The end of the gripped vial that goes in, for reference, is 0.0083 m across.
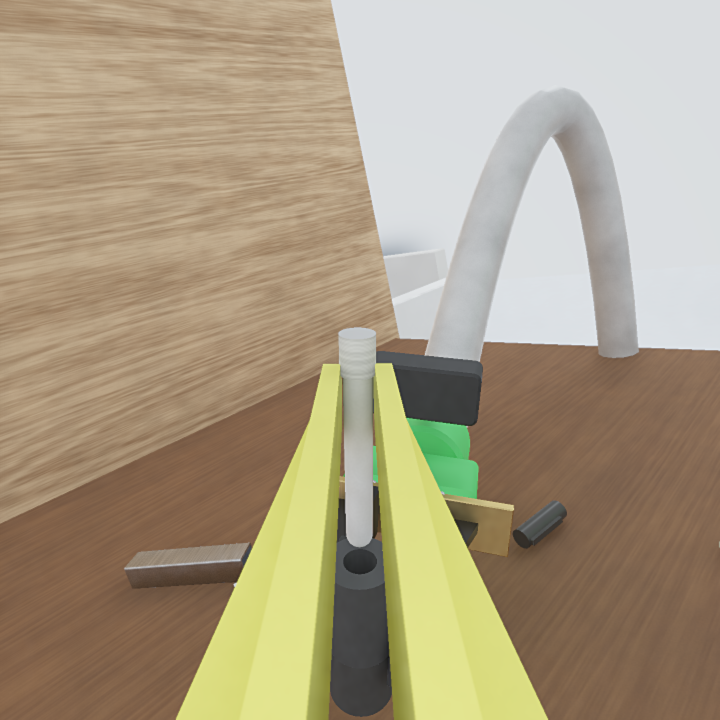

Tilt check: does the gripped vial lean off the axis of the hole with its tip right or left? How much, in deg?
0.0 deg
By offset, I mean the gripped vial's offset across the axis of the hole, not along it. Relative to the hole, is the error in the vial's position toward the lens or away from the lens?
Away from the lens
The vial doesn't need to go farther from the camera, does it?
No, it doesn't.
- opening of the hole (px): (360, 561)
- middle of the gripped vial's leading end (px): (359, 543)
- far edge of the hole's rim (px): (359, 549)
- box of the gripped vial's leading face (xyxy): [353, 539, 365, 547]
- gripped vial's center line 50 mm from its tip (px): (357, 399)
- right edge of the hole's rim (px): (377, 561)
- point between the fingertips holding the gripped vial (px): (357, 385)
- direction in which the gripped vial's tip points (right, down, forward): [0.01, 0.93, 0.36]
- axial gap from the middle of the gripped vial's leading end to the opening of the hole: 2.3 mm
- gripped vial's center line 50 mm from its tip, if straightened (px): (357, 399)
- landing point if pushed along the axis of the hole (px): (359, 549)
